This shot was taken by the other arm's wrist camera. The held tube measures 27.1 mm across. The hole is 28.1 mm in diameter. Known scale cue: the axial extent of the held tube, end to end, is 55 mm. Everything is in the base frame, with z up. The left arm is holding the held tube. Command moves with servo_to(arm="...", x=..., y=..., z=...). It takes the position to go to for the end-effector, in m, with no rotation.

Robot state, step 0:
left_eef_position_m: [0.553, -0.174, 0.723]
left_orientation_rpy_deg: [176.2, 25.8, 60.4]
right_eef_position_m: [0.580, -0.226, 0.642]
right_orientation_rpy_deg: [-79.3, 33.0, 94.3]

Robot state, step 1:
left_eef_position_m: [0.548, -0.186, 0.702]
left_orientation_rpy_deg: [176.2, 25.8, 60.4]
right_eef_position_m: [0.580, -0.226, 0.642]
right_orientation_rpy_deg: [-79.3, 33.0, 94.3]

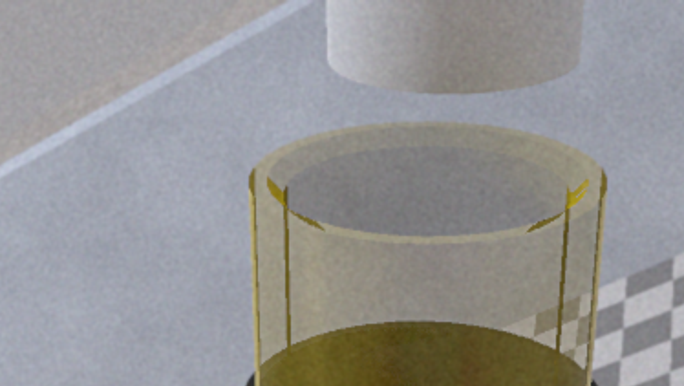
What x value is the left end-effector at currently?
0.548
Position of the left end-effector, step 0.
[0.553, -0.174, 0.723]
